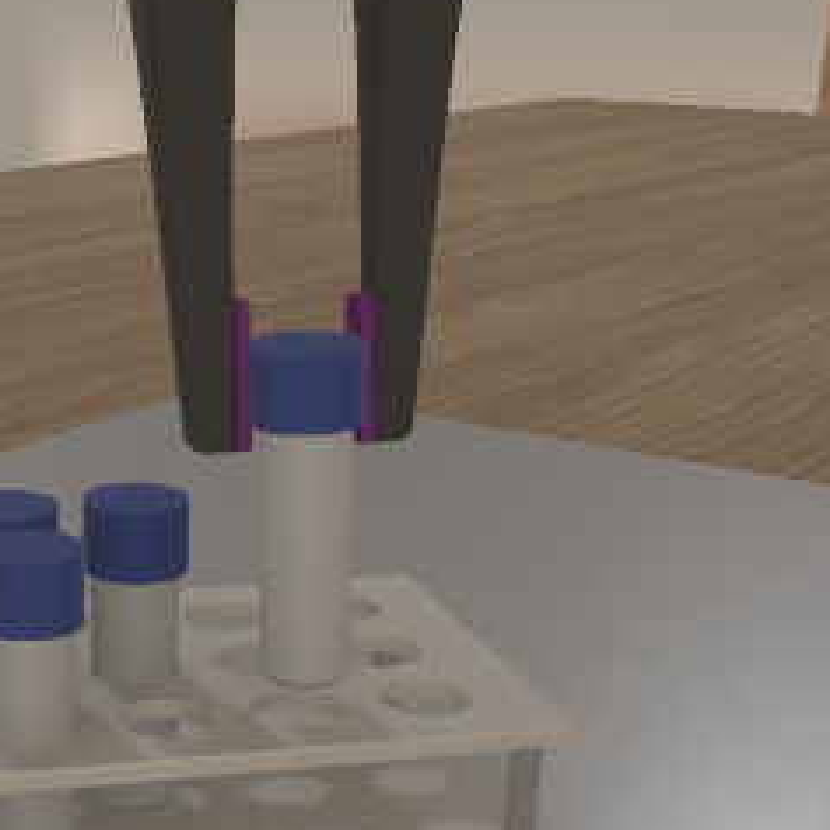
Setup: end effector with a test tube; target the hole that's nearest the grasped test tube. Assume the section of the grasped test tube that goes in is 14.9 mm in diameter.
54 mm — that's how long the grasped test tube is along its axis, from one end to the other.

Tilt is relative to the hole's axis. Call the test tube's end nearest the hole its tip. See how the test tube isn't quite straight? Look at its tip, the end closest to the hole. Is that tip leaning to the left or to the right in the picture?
Right
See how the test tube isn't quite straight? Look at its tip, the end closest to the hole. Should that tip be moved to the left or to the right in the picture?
Left
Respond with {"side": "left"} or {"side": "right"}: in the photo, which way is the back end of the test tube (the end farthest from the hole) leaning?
{"side": "left"}
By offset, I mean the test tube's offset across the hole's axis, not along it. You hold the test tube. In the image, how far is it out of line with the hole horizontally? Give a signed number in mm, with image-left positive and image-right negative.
-1 mm
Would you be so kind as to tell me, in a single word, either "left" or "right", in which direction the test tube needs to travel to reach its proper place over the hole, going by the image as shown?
left
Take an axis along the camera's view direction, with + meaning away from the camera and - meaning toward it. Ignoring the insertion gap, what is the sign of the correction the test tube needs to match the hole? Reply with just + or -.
-
